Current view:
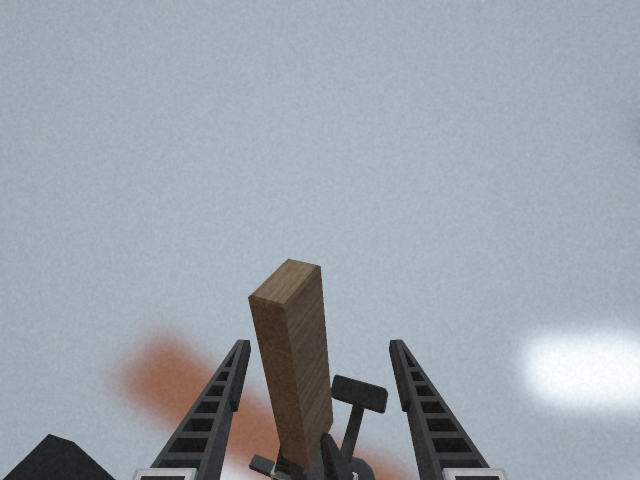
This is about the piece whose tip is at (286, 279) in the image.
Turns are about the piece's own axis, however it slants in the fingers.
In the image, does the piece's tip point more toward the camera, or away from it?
Toward
